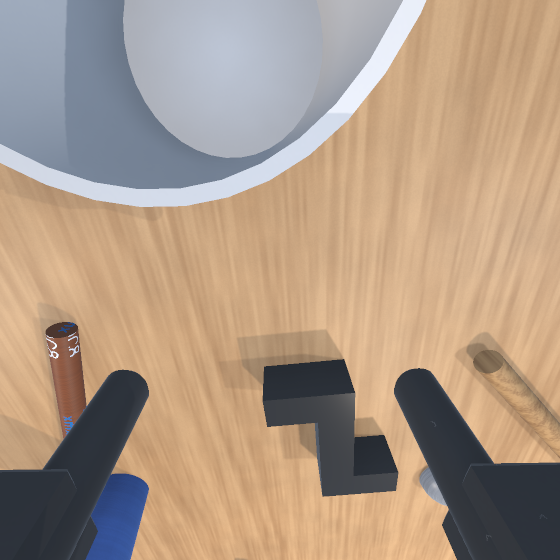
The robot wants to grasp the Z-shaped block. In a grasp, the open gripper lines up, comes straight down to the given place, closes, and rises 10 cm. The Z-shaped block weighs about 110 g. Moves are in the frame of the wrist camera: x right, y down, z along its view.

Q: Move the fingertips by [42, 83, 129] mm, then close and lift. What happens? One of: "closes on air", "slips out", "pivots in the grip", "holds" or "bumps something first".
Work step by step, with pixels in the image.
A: Open fingertips: [287, 433] and [380, 432]
Their height above the table: 15 mm
Way in: clear.
The fingers overlap it by 15 mm from their tips.
Width at the pads: 23 mm
Once gripped, the pads press on it about 5° from head-on.
Weight: about 110 g
Center of mass: [332, 431], 1 mm horizontally from the middle of where it's gripped
The pads can hold that.
Answer: holds
